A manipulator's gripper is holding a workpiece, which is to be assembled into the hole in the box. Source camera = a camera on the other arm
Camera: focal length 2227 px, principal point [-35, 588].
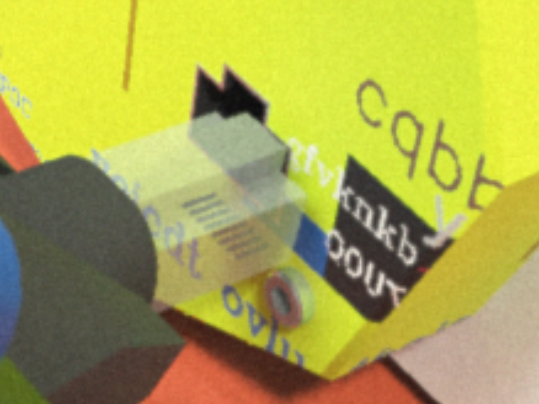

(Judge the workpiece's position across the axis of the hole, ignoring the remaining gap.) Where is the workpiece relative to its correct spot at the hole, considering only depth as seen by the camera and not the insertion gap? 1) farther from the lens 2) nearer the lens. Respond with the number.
2
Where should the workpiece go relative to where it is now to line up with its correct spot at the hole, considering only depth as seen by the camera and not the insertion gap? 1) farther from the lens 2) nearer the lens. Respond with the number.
1
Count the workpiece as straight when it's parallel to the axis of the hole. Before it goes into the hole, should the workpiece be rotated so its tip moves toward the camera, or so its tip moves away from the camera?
It should be rotated so its tip moves toward the camera.
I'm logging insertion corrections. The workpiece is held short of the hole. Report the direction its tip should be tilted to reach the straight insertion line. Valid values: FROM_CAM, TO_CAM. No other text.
TO_CAM
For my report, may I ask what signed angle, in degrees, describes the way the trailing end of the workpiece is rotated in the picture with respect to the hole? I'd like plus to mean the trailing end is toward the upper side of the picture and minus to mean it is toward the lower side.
+2°
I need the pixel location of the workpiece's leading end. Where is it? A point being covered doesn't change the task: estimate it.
[255, 185]
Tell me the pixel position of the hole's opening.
[238, 143]
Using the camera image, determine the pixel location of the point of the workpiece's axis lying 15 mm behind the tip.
[104, 240]
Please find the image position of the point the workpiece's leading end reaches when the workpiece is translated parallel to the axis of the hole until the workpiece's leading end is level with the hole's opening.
[273, 178]
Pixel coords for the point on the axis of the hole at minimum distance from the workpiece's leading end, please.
[220, 150]
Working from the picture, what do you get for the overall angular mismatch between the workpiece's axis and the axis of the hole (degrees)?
5°
